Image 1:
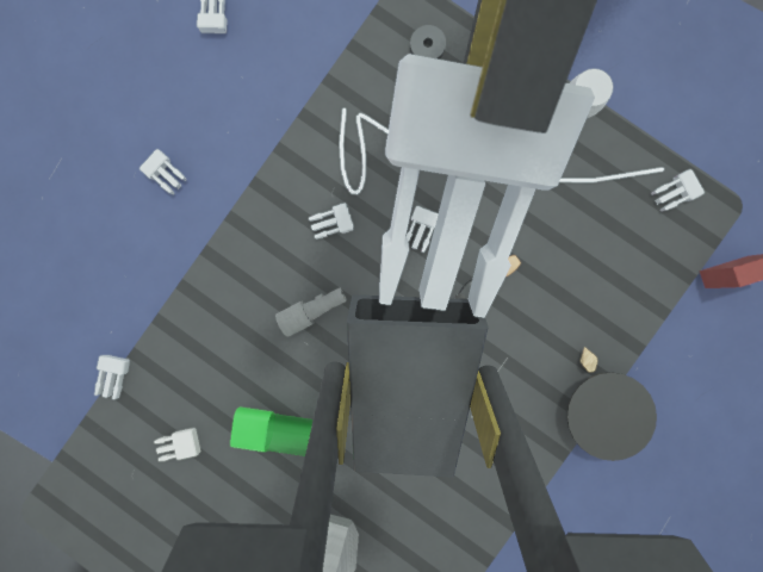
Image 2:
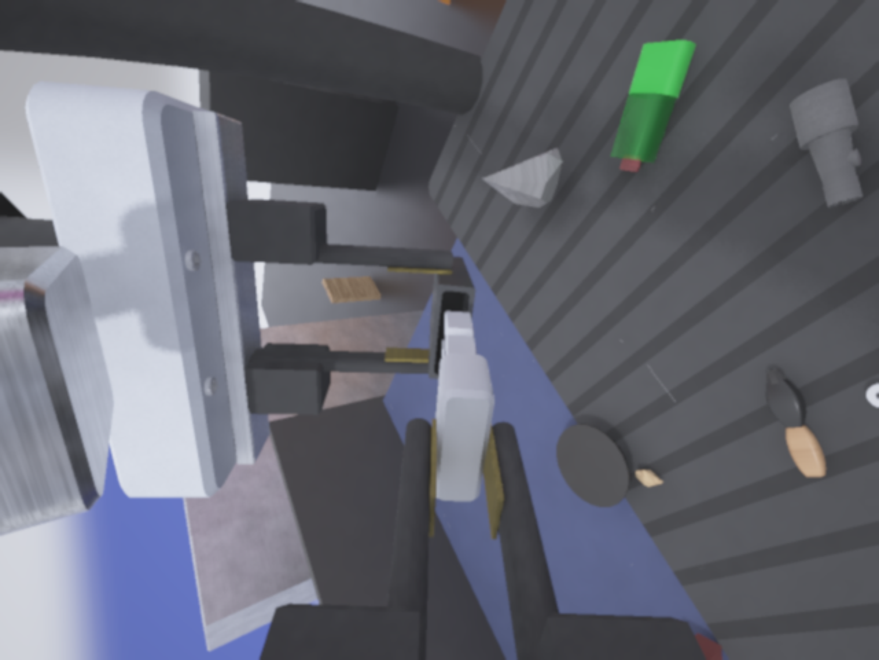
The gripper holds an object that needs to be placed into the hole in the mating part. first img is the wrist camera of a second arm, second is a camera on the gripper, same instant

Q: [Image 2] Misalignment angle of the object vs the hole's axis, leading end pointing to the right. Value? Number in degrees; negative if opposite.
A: 2
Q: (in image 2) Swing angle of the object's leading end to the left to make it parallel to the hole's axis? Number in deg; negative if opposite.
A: 2
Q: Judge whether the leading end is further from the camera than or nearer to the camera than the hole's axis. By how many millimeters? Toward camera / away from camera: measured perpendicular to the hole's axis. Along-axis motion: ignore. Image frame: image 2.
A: 3 mm further
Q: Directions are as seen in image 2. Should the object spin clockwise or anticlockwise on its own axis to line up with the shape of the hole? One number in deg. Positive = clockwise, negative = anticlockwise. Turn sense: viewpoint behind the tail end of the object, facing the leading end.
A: 2
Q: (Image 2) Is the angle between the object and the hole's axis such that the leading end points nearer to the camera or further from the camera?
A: nearer
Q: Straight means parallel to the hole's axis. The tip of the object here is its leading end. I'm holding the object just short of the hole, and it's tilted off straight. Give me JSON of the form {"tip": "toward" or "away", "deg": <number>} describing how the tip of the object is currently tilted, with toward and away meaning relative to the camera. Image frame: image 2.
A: {"tip": "toward", "deg": 8}
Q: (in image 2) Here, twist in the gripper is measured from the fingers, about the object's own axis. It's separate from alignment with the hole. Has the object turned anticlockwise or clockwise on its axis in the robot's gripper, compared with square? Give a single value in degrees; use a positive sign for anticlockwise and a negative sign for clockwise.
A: -1
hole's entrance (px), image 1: (416, 310)
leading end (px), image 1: (431, 301)
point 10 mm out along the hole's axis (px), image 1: (419, 267)
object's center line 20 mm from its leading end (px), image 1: (458, 206)
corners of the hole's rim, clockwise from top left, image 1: (357, 298), (473, 302), (480, 324), (354, 319)
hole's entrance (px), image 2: (451, 335)
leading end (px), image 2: (454, 347)
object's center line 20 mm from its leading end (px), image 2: (457, 390)
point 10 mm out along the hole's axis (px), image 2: (452, 348)
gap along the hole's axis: 2 mm
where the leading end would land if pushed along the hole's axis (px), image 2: (454, 345)
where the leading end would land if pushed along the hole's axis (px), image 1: (430, 307)
